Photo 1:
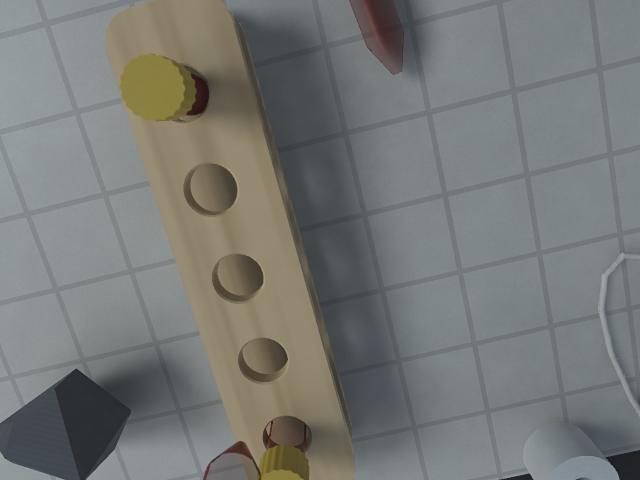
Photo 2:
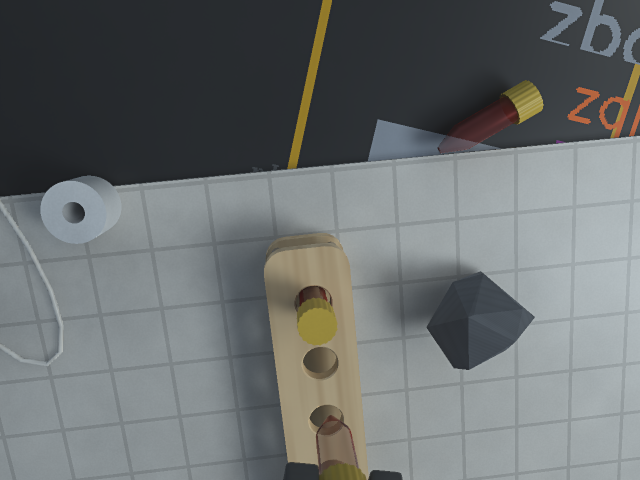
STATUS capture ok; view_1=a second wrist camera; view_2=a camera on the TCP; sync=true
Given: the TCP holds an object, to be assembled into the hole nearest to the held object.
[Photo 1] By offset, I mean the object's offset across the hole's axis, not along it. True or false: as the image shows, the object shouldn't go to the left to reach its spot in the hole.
True
